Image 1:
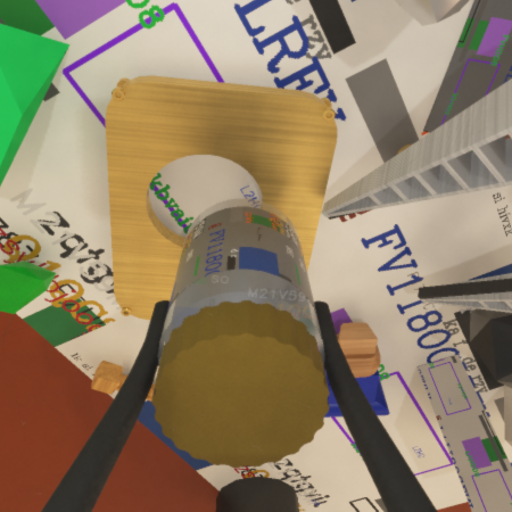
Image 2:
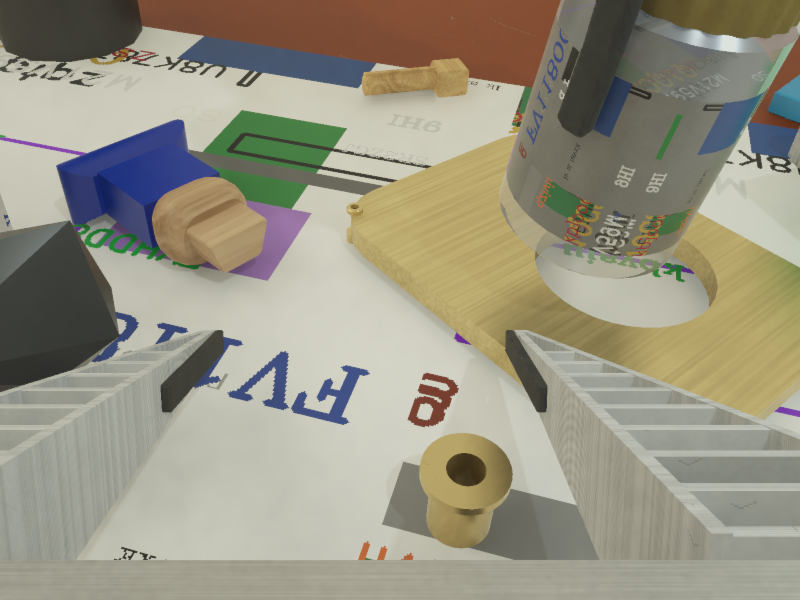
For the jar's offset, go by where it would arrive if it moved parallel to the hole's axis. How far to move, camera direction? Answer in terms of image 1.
5.7 mm toward the camera.
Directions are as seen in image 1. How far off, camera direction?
5.7 mm too far from the camera.
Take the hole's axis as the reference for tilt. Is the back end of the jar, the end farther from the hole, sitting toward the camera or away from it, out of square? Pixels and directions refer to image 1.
Toward the camera
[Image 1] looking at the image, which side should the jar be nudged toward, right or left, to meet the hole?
left
